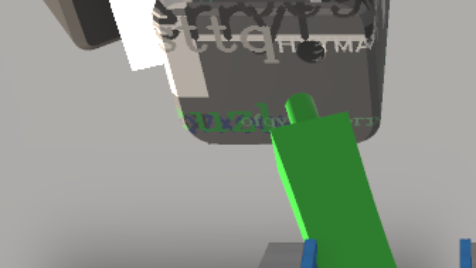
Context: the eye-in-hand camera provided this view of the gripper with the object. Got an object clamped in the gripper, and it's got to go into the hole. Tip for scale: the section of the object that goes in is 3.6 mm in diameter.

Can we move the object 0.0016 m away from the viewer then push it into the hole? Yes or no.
No. Tilt the object's tail end 19° to the left, pivoting on its tip. Then make that move, and guide it straight in.

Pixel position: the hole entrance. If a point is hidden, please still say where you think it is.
[310, 51]

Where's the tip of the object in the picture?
[299, 103]

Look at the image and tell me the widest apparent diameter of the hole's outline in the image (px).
29

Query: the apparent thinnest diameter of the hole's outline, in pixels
22

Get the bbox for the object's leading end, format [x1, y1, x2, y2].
[285, 92, 313, 113]

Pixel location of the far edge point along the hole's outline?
[309, 62]

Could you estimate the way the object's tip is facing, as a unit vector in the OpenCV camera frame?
[-0.32, -0.75, 0.58]

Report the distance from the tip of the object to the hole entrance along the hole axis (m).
0.0122

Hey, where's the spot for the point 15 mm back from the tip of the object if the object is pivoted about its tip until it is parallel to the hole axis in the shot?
[285, 189]
